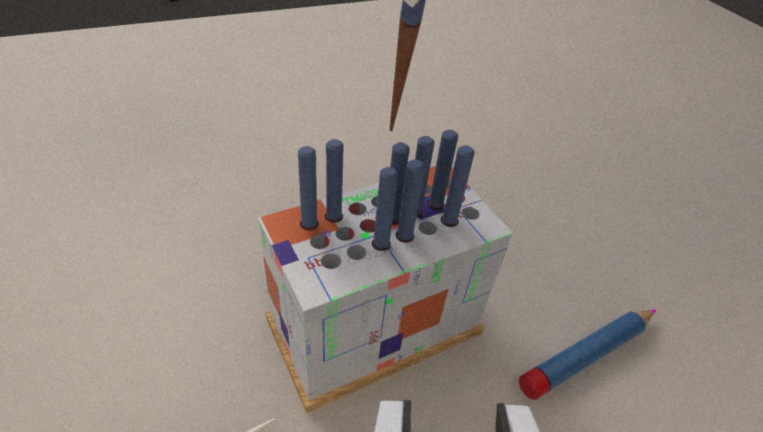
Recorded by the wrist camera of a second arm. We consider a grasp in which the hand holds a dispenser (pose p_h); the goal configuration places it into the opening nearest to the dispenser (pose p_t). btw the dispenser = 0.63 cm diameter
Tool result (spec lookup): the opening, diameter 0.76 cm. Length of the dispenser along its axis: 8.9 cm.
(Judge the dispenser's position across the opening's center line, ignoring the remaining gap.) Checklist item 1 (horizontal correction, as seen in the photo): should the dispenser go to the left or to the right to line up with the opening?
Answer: Left

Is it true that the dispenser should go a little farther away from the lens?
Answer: No

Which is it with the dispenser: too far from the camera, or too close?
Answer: Too far from the camera, 2.4 mm.

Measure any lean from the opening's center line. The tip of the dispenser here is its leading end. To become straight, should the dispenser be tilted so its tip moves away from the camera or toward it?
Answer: It should be tilted so its tip moves toward the camera.

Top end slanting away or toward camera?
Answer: toward

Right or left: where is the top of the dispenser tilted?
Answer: right

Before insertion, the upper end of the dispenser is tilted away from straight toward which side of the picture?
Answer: Right

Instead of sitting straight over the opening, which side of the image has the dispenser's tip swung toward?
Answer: Left
